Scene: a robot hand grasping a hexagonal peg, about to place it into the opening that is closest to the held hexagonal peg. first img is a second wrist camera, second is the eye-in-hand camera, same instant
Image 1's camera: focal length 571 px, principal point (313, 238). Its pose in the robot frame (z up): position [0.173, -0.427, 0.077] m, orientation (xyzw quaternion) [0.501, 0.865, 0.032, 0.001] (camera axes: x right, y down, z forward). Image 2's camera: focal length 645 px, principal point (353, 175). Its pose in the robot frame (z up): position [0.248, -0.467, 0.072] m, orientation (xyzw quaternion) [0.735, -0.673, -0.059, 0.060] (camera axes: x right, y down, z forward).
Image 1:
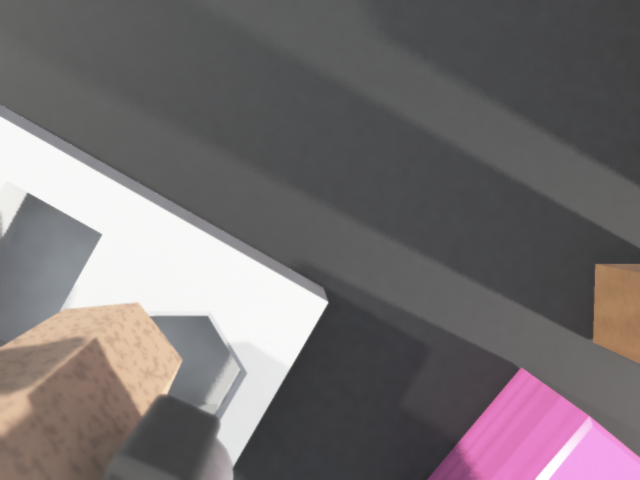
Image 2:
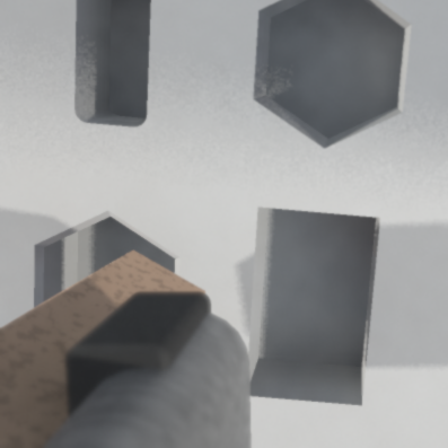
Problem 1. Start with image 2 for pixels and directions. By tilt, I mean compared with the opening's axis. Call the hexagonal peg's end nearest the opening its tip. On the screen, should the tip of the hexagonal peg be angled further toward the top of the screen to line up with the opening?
Yes
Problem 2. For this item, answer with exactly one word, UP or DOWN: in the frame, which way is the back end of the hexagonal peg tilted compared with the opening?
UP
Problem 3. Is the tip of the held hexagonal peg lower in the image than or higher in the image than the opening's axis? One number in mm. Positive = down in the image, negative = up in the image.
1.3
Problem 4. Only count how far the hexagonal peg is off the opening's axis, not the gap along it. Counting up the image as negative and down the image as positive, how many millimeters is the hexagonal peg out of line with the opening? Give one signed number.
+1.3 mm
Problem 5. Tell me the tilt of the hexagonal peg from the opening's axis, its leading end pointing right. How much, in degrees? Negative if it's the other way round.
1
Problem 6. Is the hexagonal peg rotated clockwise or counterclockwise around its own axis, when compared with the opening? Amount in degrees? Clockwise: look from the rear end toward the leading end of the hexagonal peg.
5° counterclockwise
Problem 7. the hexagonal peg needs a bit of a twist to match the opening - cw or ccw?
cw
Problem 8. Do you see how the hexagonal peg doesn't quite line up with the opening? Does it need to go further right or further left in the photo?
It needs to go further left.
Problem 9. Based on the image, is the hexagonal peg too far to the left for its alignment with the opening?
No
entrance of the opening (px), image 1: (174, 373)
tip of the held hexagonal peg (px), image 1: (110, 366)
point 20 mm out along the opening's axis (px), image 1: (144, 415)
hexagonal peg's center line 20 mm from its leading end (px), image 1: (56, 423)
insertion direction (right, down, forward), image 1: [-0.03, -0.06, 1.00]
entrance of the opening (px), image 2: (106, 291)
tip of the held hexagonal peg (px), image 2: (136, 330)
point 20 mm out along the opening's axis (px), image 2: (45, 346)
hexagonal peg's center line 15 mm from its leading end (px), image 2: (89, 375)
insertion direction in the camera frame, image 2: [0.01, -0.17, 0.99]
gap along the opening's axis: 11.9 mm
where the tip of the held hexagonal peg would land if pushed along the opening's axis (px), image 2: (161, 299)
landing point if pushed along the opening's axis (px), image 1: (132, 347)
